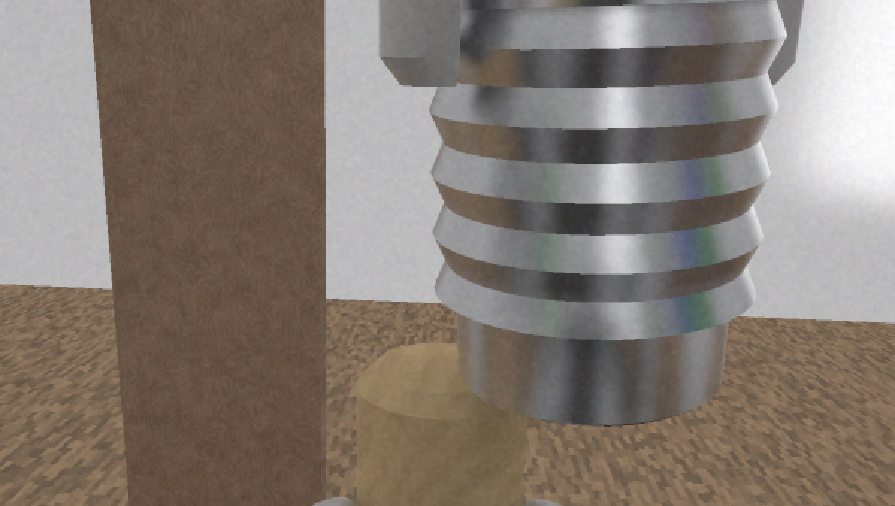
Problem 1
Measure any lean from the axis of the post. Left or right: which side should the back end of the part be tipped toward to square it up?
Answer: Right
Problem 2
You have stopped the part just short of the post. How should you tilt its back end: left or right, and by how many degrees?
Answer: Right, 3°
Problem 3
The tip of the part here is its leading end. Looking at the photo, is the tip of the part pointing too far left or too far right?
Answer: It's pointing too far right.
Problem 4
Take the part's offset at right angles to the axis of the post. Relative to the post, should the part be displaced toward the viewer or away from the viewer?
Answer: Away from the viewer
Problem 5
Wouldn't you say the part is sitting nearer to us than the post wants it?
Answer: Yes
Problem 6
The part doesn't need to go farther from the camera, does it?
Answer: Yes, it does.
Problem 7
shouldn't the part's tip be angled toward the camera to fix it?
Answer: yes
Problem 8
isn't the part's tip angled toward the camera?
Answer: no
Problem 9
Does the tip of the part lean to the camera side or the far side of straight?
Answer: It leans to the far side, by 2°.
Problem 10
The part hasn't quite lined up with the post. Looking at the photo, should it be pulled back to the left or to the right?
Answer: It should be pulled back to the left.
